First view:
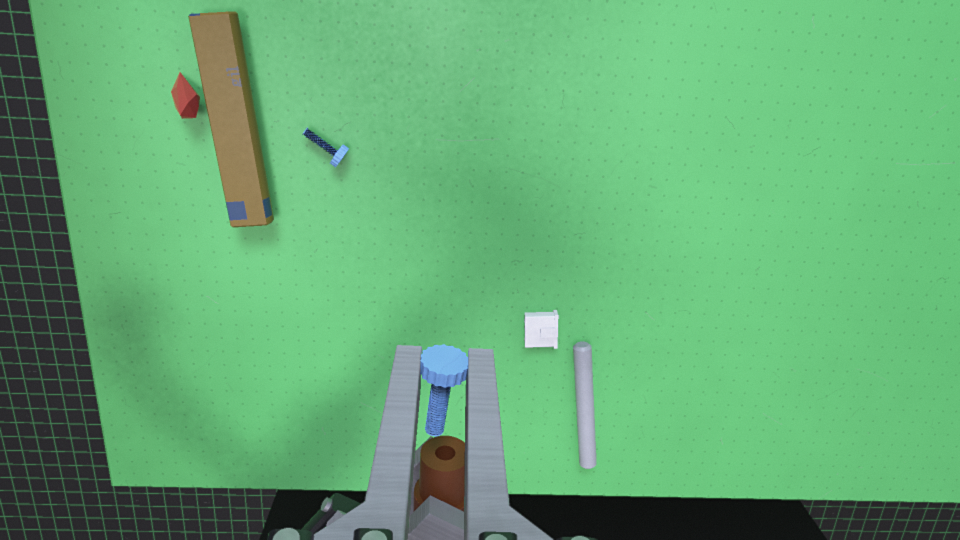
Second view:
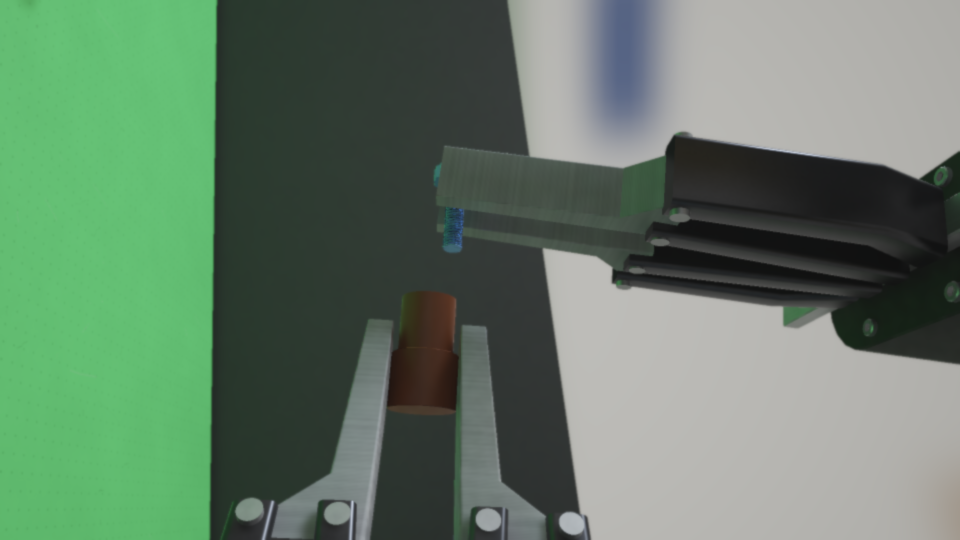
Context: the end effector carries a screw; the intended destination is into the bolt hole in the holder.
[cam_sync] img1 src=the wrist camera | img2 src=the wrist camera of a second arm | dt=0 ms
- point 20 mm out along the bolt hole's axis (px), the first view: (448, 395)
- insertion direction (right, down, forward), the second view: [-0.04, 0.95, -0.32]
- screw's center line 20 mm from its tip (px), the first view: (443, 368)
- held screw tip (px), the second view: (452, 248)
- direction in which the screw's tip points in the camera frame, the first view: [-0.15, 0.85, 0.50]
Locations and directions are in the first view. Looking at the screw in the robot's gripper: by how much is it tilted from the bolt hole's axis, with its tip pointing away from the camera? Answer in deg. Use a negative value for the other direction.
0
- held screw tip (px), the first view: (434, 430)
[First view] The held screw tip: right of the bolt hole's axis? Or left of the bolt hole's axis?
left
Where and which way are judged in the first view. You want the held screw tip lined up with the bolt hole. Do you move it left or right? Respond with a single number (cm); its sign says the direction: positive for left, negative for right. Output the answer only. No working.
-0.32
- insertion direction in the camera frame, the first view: [-0.07, 0.86, 0.50]
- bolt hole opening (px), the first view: (445, 452)
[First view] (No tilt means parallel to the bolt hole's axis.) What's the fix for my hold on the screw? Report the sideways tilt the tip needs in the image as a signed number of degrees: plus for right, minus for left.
5°
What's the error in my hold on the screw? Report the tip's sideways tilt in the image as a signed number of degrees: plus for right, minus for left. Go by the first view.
-5°
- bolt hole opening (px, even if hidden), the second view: (429, 299)
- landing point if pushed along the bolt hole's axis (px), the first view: (432, 466)
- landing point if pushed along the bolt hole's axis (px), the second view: (449, 296)
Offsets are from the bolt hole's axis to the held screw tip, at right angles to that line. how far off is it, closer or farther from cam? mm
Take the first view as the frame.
closer, 5.0 mm
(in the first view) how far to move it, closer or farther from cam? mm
farther, 5.0 mm
